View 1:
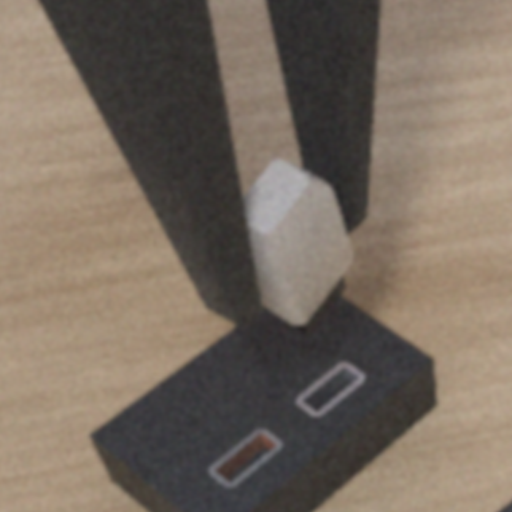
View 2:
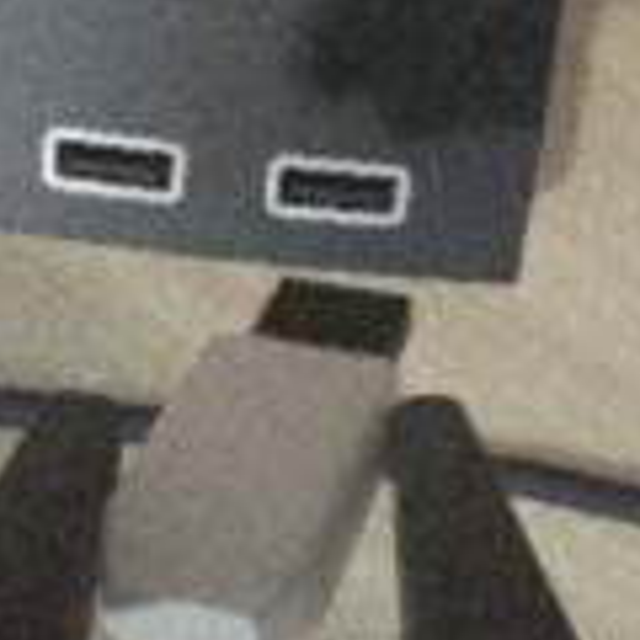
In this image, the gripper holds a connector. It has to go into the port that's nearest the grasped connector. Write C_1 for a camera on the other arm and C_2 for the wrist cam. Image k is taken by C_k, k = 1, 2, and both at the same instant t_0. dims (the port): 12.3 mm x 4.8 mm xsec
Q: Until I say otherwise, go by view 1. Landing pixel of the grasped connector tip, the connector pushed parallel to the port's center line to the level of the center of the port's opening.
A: [334, 388]
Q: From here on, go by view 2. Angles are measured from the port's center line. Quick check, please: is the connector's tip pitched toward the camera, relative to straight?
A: Yes
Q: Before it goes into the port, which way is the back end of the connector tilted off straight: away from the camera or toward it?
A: The back end is tilted 10° away from the camera.
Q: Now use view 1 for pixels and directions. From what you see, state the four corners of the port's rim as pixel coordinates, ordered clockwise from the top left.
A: [300, 401], [344, 365], [360, 377], [317, 413]
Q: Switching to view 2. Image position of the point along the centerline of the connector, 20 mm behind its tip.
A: [274, 447]
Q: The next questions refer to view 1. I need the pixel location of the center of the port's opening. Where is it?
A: [330, 389]
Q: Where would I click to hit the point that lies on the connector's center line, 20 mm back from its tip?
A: [298, 257]
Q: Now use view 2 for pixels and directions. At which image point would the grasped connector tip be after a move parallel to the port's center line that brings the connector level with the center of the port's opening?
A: [343, 194]
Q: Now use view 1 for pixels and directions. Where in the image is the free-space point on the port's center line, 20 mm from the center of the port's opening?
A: [317, 320]
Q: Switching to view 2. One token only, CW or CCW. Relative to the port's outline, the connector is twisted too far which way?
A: CCW
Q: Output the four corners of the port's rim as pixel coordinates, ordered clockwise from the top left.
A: [279, 164], [400, 175], [394, 217], [274, 205]
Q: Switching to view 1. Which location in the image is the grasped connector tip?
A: [318, 305]
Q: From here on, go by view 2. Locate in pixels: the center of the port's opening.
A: [337, 191]
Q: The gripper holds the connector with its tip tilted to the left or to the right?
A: The tip is tilted to the right.
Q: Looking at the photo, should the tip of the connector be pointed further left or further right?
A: It should be pointed further left.
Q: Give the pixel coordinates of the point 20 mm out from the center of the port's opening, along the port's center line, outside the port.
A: [339, 279]
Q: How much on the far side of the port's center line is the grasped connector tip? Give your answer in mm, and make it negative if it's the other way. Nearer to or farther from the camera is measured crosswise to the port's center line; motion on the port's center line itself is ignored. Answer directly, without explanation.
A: 0
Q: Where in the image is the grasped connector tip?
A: [346, 302]
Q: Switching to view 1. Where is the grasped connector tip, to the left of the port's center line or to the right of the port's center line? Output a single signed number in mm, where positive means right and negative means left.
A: +1
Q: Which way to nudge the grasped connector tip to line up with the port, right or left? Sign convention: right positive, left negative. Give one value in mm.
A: -1
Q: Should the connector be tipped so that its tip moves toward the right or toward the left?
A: Its tip should move toward the left.
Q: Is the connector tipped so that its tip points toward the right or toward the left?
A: Its tip points toward the right.
